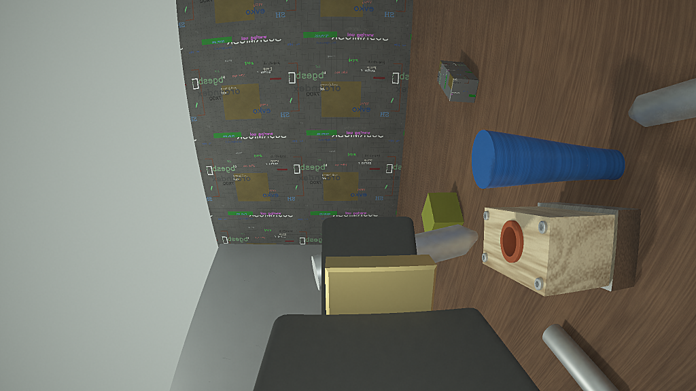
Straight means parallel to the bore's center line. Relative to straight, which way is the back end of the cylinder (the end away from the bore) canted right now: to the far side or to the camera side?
Camera side
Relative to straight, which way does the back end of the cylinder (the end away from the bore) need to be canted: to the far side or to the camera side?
Far side
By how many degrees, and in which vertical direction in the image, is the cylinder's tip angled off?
11° up
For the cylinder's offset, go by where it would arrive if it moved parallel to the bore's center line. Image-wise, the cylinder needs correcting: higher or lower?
Lower
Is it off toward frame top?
Yes
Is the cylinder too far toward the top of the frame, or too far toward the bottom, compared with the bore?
Too far toward the top
